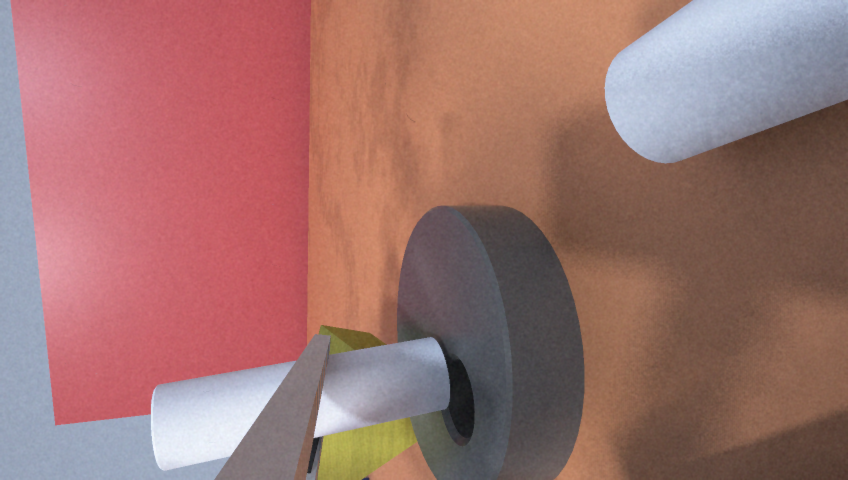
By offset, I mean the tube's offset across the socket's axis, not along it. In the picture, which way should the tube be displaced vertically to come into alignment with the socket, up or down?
Down
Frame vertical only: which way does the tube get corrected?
Toward the bottom
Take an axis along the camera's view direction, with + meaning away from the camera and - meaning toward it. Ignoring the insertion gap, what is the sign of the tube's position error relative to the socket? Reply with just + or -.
+
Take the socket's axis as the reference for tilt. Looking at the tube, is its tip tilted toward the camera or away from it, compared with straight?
toward
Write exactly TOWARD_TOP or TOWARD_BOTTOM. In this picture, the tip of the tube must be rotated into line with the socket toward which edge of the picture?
TOWARD_BOTTOM
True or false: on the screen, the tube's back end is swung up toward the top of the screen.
False
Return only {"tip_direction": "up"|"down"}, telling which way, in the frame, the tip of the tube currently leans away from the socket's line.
{"tip_direction": "up"}
